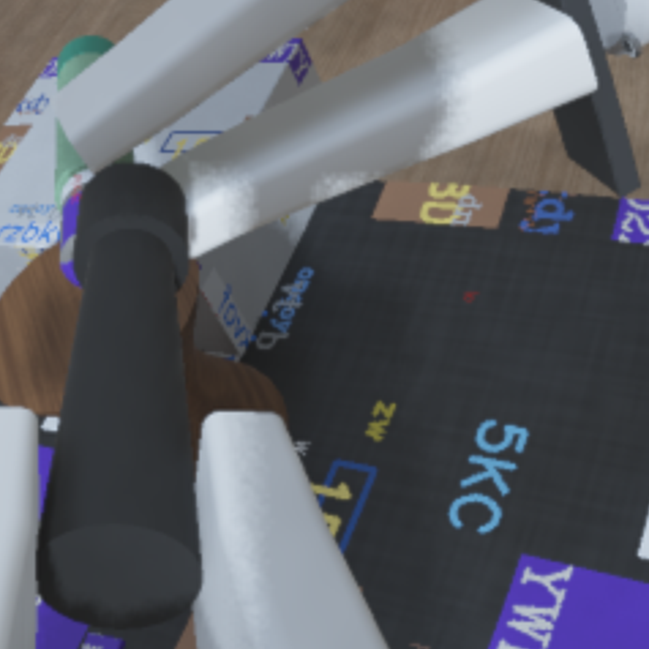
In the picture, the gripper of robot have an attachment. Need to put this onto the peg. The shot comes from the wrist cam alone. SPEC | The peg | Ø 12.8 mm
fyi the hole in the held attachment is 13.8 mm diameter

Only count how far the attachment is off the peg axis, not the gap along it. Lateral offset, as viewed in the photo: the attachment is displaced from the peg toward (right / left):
Right
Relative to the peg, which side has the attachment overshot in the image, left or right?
Right
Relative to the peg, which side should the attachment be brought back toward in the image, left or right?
Left
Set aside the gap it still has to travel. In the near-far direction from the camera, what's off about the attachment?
It's too near the camera.
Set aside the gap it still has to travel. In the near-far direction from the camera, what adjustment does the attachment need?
Move it farther from the camera.
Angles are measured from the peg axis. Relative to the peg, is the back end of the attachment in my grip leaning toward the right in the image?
No
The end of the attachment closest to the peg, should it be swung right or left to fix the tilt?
It should be swung left.
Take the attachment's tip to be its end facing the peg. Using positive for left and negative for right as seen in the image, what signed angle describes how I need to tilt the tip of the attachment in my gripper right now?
4°
